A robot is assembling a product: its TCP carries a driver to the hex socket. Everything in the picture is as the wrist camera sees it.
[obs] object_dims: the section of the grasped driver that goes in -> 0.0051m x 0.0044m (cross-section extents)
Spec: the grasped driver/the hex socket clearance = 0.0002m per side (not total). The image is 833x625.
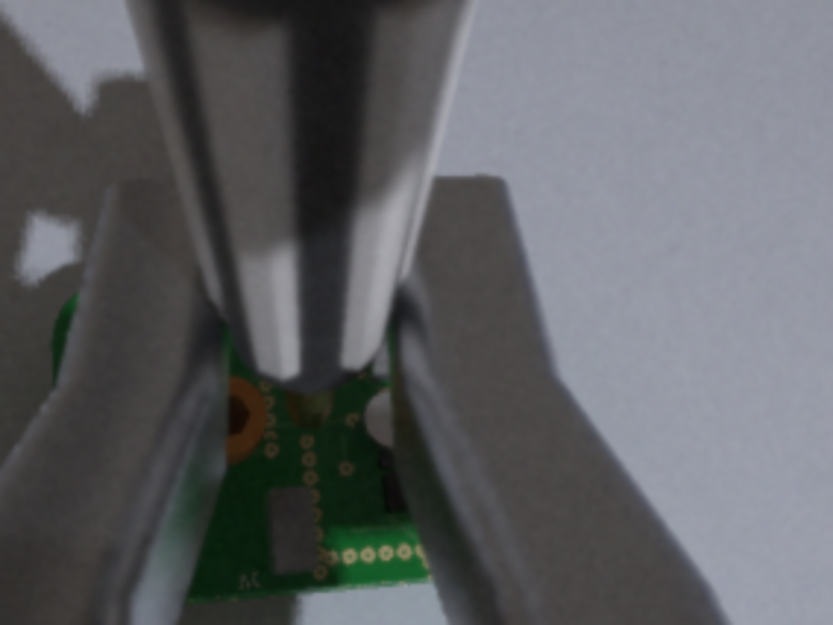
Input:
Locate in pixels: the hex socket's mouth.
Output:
[227, 415]

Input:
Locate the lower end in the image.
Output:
[309, 408]

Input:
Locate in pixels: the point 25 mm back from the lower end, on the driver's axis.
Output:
[308, 355]

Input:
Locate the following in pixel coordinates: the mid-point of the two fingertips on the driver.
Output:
[307, 242]

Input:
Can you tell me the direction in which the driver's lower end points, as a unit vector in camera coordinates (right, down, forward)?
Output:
[0.02, 0.32, 0.95]

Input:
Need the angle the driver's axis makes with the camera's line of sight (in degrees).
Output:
11

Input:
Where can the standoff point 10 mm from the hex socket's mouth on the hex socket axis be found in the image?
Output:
[232, 396]

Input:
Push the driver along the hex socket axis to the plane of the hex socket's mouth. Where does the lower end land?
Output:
[300, 423]

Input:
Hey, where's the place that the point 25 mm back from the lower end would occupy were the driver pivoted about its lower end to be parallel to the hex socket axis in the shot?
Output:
[341, 352]

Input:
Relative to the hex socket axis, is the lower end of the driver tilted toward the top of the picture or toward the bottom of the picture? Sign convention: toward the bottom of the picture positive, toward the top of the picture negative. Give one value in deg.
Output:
-1

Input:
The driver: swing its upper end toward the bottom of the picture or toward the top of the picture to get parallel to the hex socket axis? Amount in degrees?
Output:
1° up

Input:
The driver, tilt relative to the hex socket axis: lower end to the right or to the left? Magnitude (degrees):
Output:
7° right

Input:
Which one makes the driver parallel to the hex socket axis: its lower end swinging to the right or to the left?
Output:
Left

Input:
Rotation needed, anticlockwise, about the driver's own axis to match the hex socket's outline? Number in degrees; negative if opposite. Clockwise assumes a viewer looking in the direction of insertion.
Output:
5
